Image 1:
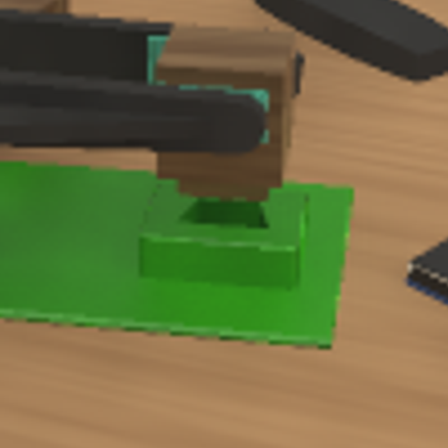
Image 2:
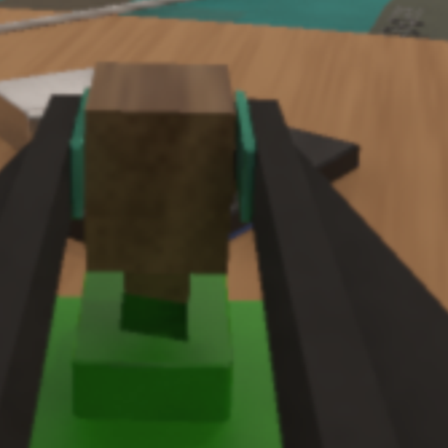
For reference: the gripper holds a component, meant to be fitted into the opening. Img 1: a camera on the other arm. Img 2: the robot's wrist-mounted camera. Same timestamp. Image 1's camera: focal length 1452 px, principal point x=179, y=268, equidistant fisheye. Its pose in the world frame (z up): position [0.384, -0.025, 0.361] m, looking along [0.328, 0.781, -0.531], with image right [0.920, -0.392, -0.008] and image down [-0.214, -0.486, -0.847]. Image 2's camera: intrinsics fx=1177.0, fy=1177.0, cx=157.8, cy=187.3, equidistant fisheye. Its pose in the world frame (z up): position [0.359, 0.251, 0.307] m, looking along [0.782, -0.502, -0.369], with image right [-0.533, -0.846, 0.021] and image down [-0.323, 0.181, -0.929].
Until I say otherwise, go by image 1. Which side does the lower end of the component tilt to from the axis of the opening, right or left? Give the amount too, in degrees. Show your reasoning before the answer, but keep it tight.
Lower end at x=225, y=187
20 mm back along its center line: x=226, y=83
If it were straight, that would be at x=226, y=83
The difference has a component of 0.2 px right
At about 5.97 px/mm, that's 0.2 / 5.97 = 0.0 mm
Its top leans asin(0.0 / 20) = 0° that way
So: 0 degrees
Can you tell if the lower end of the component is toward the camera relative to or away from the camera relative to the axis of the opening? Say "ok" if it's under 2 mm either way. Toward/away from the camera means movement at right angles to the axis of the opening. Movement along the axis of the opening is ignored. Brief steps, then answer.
Image 1: lower end at x=225, y=187, opening at x=225, y=212
Image 2: lower end at x=156, y=276, opening at x=154, y=311
Let g be the gap along the axis, d the offset away from image 1's camera, and s the offset to the right in image 1
s ≈ 0.0 mm
In image 1 it looks 4.4 mm out along the axis: 0.87 g + 0.5 d = 4.4
In image 2 it looks 0.2 mm across the axis (right is positive): -0.99 d - 0.13 s = 0.2
Solving: g = 5.2 mm, d = -0.2 mm
So: ok
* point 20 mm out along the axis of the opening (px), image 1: x=226, y=110
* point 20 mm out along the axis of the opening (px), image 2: x=157, y=172
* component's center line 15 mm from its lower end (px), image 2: x=159, y=171
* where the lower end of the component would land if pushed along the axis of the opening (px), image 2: x=156, y=311
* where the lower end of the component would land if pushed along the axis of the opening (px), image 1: x=225, y=213
